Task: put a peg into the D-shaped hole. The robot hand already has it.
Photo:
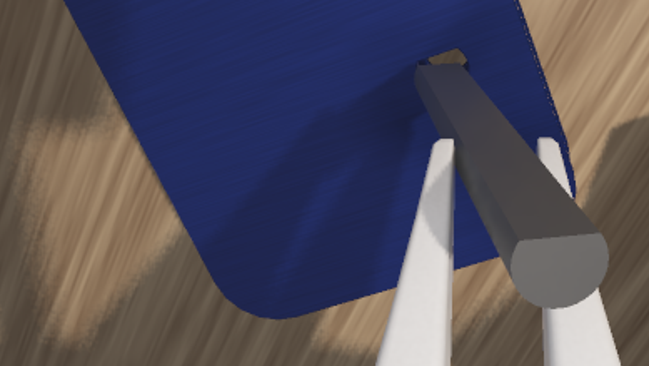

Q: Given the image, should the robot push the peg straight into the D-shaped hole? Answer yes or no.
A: No. Swing the peg's rear end 11.0° left and 6.8° to the far side, pivoting on its tip. Twist it 18.8° counterclockwise, as seen from its rear end. Move the peg 1.0 mm to the near side. Then guide it straight in.

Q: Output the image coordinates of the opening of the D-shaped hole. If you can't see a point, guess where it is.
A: [442, 69]

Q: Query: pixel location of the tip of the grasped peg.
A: [439, 78]

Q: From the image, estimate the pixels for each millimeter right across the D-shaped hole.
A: 4.7

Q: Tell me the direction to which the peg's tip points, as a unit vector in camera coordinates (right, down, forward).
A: [-0.16, -0.30, 0.94]

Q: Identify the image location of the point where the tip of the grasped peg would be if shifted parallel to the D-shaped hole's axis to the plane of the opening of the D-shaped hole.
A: [440, 73]

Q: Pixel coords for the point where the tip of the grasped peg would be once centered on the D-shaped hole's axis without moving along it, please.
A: [441, 74]
